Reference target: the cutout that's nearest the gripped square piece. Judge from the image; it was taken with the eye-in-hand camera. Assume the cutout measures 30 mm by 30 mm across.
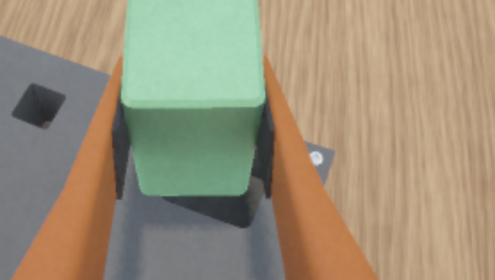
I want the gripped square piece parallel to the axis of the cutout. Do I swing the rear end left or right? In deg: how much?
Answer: 1° left
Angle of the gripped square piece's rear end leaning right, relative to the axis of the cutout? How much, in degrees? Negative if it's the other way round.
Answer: 1
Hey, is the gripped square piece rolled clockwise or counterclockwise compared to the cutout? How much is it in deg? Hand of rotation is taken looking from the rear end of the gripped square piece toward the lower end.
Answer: 23° counterclockwise
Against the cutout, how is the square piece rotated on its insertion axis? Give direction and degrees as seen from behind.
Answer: Anticlockwise 23°
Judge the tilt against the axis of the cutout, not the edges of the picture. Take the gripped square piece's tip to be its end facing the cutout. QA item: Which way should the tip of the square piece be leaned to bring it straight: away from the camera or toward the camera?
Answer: The tip should be leaned 3° toward the camera.
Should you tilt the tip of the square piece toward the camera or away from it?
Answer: toward
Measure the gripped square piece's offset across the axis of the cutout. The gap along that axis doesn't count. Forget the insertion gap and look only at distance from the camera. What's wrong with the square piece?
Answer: Too close to the camera.
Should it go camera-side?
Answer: No.
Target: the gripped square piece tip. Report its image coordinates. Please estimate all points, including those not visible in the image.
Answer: (193, 148)
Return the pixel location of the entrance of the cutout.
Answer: (220, 173)
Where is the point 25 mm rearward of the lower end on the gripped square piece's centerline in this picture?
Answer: (193, 106)
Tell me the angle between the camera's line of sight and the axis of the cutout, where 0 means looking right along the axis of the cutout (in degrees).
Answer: 25
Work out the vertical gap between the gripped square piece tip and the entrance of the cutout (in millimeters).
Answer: 23.2
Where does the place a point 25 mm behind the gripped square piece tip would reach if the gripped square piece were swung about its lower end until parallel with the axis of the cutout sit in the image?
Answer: (191, 102)
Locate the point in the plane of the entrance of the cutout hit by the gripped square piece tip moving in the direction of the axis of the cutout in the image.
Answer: (194, 182)
